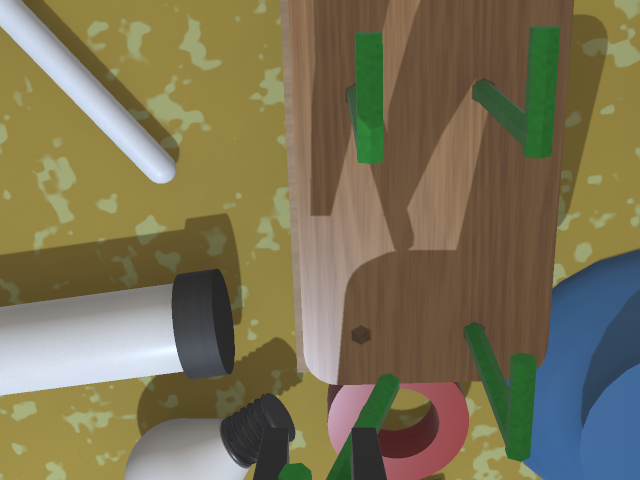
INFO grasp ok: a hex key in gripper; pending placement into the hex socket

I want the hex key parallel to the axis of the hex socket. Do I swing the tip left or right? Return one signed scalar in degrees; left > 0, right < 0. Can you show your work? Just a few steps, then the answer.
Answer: Tip at [390, 381]
20 mm back along its center line: [358, 443]
If it were straight, that would be at [399, 440]
The difference has a component of 40.8 px left
At about 5.71 px/mm, that's 40.8 / 5.71 = 7.1 mm
Its back end leans asin(7.1 / 20) = 21° that way, so its tip points right
=> 21
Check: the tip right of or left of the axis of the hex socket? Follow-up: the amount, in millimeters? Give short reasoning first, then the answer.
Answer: Tip at [390, 381], hex socket at [361, 335]
Gap along the axis ≈ 26.3 mm
Pushed straight in, it lands at [380, 322]
Its miss has a component of 21.0 px right
Scale that way ≈ 4.37 px/mm
Offset = 21.0 / 4.37 = 4.8 mm
=> 4.8 mm right
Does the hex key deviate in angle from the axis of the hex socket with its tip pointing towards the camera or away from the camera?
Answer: Towards
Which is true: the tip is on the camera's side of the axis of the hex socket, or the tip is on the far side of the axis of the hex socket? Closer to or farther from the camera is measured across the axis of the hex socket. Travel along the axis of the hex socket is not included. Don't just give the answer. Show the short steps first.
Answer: Tip at [390, 381], hex socket at [361, 335]
Gap along the axis ≈ 26.3 mm
Pushed straight in, it lands at [380, 322]
Its miss has a component of 10.8 px towards the camera
Scale that way ≈ 3.91 px/mm
Offset = 10.8 / 3.91 = 2.8 mm
=> Camera's side
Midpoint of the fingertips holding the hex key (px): [320, 474]
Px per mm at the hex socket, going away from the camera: 3.9
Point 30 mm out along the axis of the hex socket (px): [368, 406]
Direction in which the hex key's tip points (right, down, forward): [0.35, -0.40, 0.85]
